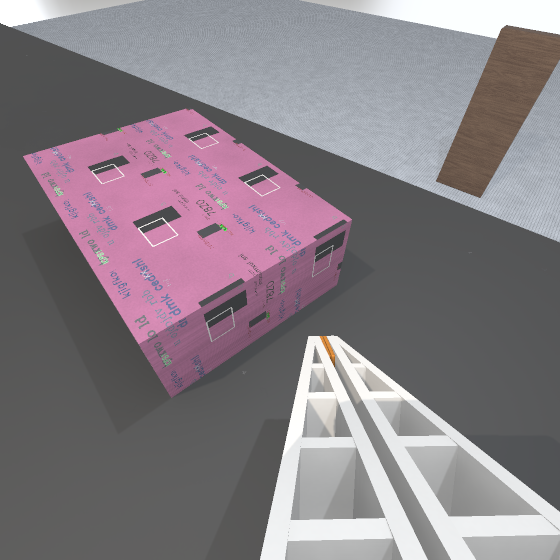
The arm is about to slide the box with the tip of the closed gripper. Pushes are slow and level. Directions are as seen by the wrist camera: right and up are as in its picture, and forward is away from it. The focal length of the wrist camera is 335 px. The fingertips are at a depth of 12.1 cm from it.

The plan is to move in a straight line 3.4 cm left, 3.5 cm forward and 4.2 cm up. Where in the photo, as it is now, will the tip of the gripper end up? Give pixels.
(239, 248)

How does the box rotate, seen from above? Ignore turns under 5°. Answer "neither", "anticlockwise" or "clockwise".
neither

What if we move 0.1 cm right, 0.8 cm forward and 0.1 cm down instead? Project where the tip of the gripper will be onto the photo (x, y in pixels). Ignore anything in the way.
(320, 354)

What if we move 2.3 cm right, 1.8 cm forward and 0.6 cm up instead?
(371, 332)

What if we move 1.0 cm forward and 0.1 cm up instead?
(318, 346)
